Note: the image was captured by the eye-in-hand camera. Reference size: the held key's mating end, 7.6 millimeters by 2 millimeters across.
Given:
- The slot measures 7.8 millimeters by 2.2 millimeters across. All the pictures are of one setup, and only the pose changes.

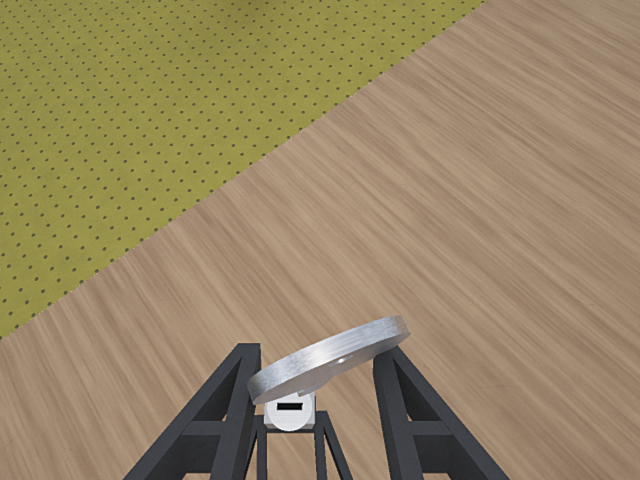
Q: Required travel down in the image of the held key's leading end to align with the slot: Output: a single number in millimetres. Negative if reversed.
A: 0.8
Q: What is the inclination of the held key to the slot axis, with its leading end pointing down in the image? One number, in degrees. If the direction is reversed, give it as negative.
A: 0
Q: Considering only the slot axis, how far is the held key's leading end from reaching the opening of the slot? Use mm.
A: Unclear when looking along the axis: probably 28 to 43 mm. A look from the side would help.

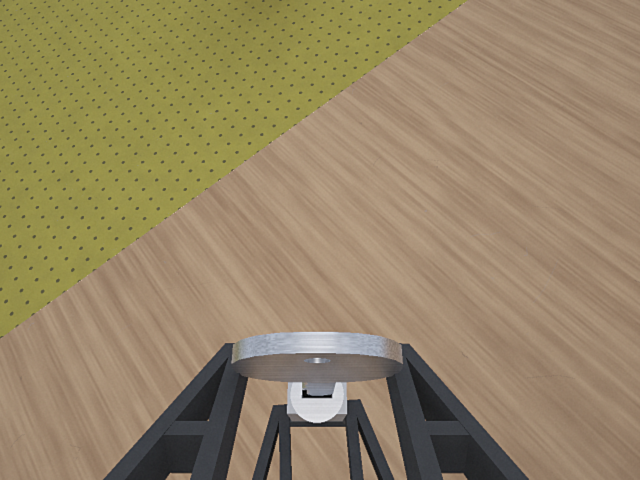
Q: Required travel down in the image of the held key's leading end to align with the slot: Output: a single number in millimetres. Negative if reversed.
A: 0.0
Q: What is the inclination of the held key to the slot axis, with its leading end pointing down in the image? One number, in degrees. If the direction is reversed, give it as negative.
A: 0
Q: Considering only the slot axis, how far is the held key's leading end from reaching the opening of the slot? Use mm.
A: Unclear when looking along the axis: probably 3 to 17 mm. A look from the side would help.

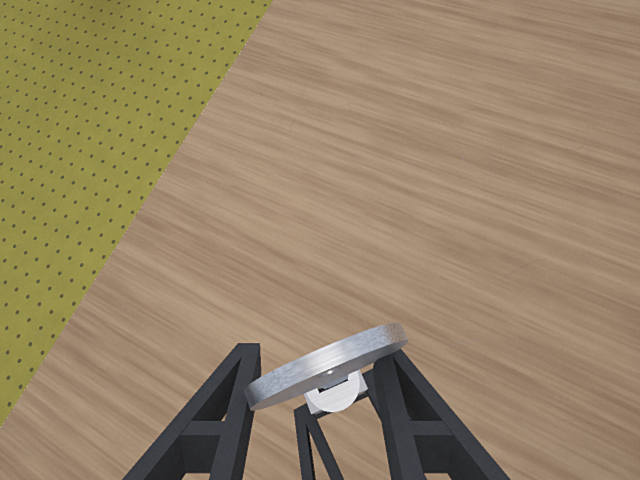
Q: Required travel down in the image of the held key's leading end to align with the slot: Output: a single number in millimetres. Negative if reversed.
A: 0.1
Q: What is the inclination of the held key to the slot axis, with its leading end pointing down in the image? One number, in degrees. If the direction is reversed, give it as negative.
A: 0
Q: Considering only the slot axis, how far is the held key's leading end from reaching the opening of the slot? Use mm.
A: Unclear when looking along the axis: probably 0 to 12 mm. A look from the side would help.

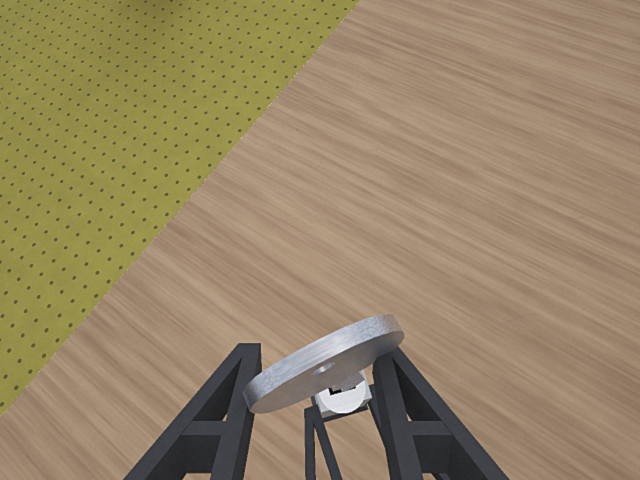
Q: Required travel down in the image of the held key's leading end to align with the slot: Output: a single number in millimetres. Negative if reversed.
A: -1.7
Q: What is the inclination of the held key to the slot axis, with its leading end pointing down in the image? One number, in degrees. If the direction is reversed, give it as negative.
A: -3
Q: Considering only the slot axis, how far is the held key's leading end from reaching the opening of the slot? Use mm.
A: Unclear when looking along the axis: probably 19 to 33 mm. A look from the side would help.

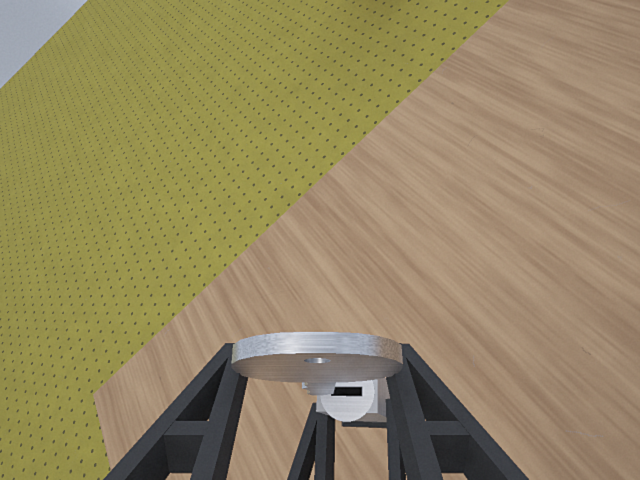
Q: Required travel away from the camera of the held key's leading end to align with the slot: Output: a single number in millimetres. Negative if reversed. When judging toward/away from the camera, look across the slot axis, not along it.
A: -6.7
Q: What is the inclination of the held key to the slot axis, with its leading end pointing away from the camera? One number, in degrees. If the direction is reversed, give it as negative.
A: 18
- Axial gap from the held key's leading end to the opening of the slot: 0.7 mm

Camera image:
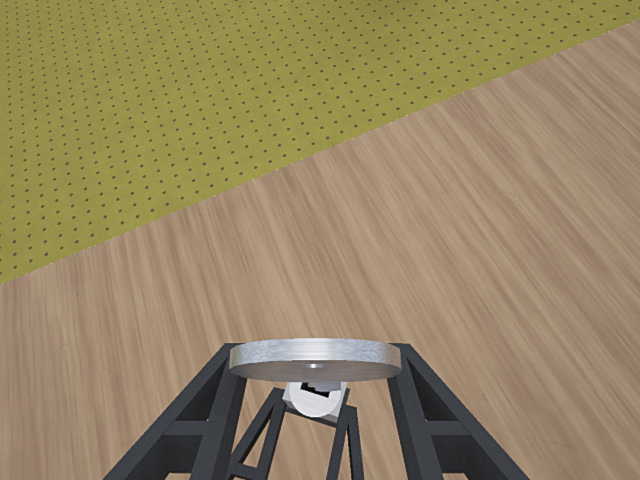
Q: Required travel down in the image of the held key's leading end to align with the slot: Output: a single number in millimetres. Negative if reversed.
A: -0.5
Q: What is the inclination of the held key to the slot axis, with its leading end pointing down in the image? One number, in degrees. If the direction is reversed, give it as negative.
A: -1
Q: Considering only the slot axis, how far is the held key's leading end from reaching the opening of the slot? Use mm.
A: Unclear when looking along the axis: probably 6 to 20 mm. A look from the side would help.

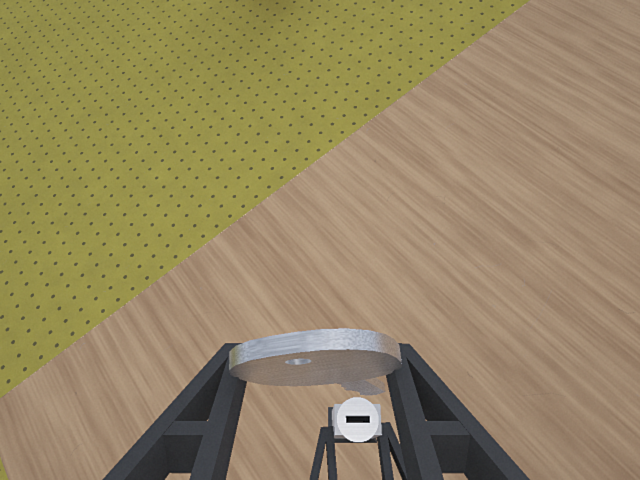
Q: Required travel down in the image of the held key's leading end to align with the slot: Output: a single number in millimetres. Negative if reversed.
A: 3.2
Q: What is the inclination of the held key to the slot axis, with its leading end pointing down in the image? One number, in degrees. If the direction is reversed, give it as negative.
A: 0
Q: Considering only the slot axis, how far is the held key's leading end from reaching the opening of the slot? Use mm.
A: Unclear when looking along the axis: probably 41 to 58 mm. A look from the side would help.

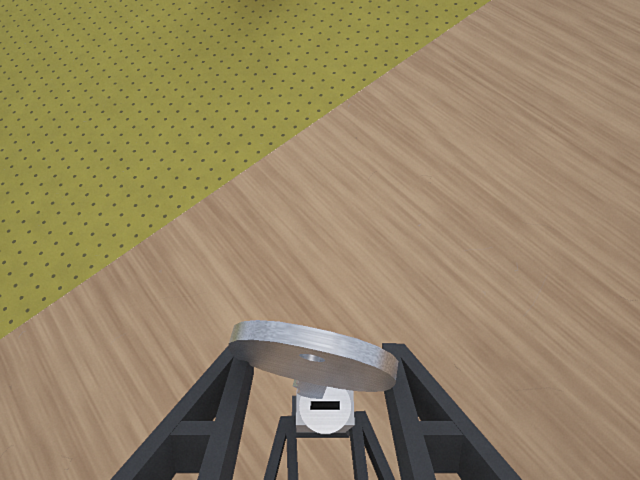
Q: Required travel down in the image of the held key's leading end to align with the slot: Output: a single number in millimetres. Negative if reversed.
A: 1.7
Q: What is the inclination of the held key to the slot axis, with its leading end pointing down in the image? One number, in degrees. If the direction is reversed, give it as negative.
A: 0
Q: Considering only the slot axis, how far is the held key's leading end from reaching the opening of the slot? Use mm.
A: Unclear when looking along the axis: probably 8 to 21 mm. A look from the side would help.
